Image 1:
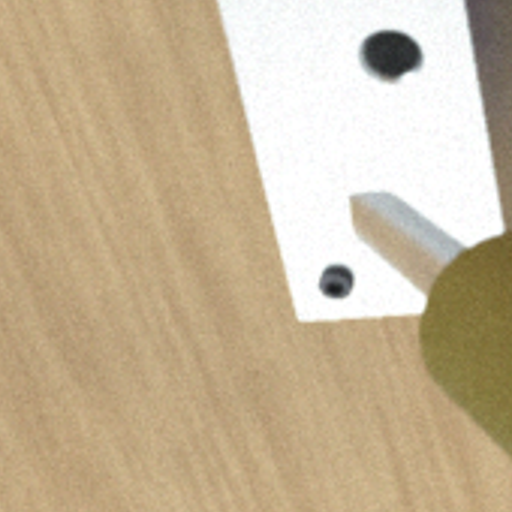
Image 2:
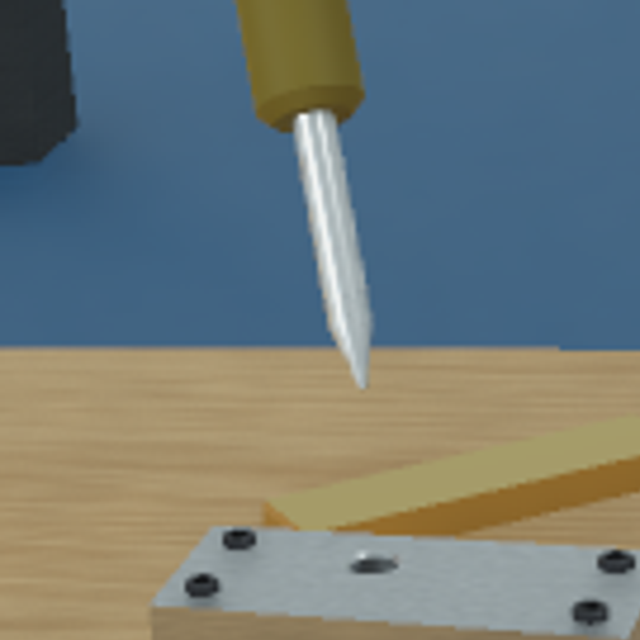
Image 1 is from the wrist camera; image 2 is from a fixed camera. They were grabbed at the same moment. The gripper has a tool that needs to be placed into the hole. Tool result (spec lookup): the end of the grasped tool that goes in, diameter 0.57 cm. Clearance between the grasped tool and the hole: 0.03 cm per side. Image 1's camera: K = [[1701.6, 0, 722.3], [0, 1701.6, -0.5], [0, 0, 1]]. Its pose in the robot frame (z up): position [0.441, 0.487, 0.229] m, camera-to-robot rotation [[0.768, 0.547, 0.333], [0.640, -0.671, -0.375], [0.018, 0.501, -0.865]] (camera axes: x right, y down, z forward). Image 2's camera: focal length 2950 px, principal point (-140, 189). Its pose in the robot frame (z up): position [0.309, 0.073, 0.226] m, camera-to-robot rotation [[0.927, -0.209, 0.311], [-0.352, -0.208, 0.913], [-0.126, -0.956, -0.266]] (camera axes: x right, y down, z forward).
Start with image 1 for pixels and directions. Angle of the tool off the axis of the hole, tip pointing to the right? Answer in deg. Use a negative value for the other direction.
-21

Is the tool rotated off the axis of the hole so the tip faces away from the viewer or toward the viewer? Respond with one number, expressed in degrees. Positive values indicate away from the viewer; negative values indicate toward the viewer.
28

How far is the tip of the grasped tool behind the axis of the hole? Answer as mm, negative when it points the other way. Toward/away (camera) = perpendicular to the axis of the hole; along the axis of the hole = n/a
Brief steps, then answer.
Image 1: tip at (350, 195), hole at (391, 57)
Image 2: tip at (363, 389), hole at (372, 562)
Let g be the gap along the axis, d the offset away from image 1's camera, and s the offset to the right in image 1
s ≈ -0.1 mm
In image 1 it looks 14.1 mm out along the axis: 0.55 g + 0.84 d = 14.1
In image 2 it looks 21.8 mm out along the axis: 0.92 g - 0.26 d + 0.3 s = 21.8
Solving: g = 24.0 mm, d = 1.1 mm
=> 1.1
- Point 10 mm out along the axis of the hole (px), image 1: (376, 107)
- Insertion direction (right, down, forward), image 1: [-0.02, -0.50, 0.87]
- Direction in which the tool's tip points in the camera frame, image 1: [-0.50, -0.15, 0.85]
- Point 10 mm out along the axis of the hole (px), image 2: (366, 491)
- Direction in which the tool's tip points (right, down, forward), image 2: [0.12, 0.94, -0.33]
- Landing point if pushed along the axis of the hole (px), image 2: (378, 564)
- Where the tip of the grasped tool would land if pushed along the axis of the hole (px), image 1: (388, 64)

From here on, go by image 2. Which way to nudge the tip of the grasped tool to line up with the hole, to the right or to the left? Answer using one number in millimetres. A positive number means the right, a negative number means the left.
-0.7

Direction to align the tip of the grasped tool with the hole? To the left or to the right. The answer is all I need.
Left
